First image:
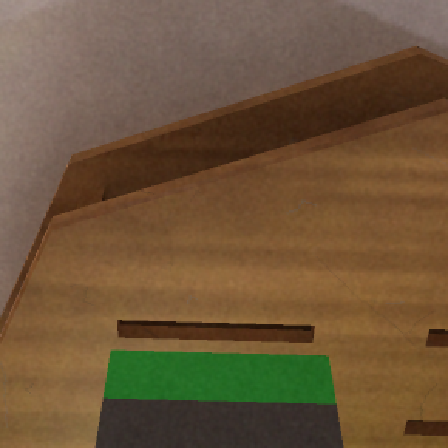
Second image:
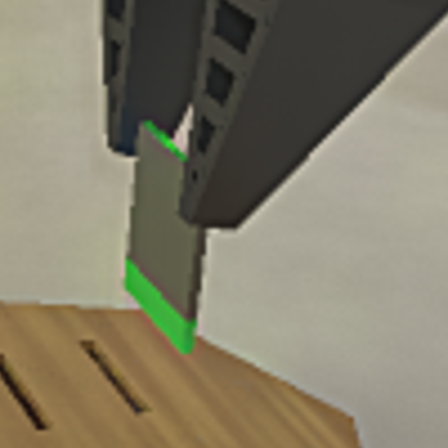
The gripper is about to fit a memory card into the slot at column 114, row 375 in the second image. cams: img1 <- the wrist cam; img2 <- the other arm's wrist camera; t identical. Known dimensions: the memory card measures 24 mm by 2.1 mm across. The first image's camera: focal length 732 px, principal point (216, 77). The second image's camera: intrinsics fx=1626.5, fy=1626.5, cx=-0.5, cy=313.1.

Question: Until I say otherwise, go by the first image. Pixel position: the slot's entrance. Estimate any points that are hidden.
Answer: (215, 331)

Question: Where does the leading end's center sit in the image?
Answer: (219, 358)

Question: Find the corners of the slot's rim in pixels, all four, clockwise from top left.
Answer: (117, 320), (315, 325), (312, 343), (118, 337)

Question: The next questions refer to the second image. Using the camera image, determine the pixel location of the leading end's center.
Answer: (156, 319)

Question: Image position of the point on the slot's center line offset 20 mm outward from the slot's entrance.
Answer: (123, 274)

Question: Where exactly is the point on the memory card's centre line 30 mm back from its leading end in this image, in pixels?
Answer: (174, 161)

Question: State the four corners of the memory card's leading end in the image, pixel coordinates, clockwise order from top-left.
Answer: (123, 288), (133, 286), (193, 353), (181, 354)

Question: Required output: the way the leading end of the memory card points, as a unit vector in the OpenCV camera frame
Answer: [-0.05, 0.87, 0.49]

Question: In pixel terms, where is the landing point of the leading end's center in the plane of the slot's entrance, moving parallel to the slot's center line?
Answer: (151, 369)

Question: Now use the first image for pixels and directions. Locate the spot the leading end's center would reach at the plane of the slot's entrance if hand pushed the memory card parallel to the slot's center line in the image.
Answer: (219, 290)

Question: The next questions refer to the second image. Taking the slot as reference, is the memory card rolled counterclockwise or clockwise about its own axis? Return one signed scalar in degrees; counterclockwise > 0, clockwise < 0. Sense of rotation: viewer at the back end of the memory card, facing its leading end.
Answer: 0

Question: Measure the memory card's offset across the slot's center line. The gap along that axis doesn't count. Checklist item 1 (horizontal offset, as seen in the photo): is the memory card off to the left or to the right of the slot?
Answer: Right

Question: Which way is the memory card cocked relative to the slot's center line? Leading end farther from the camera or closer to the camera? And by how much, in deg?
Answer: 0°

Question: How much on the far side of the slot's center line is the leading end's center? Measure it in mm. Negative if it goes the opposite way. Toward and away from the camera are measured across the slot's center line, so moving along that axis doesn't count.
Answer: +3

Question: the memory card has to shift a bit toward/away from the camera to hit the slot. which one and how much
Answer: toward, 3 mm

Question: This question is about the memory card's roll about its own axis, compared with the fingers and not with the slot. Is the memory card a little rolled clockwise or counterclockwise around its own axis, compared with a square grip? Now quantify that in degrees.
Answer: 0°

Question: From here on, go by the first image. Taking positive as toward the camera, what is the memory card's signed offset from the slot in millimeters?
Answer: +7 mm
